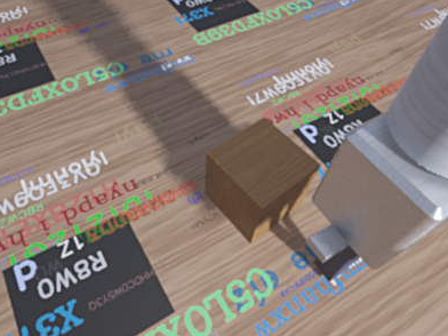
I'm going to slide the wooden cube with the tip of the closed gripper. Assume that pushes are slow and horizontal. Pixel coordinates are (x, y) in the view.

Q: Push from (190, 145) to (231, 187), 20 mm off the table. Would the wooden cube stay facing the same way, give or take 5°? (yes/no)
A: no
